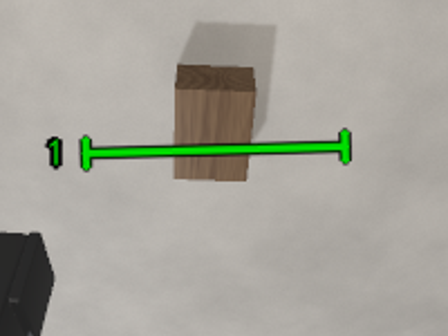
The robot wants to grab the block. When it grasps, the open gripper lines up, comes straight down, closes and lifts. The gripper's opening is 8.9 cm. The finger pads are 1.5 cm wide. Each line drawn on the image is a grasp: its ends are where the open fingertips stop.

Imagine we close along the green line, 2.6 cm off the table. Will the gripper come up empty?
Yes.
